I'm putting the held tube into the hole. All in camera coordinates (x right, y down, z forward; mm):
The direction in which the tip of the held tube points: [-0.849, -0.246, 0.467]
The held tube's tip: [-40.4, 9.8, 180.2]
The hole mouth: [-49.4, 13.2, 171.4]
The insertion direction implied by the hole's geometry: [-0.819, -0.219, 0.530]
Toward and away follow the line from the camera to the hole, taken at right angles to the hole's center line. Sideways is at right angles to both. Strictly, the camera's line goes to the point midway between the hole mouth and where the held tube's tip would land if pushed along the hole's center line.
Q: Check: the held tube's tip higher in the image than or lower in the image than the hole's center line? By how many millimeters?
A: 7.6 mm higher

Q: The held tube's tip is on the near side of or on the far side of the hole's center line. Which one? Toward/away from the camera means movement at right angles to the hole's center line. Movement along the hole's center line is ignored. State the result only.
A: Far side

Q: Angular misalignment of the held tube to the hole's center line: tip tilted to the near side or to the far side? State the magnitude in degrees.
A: 4° to the near side
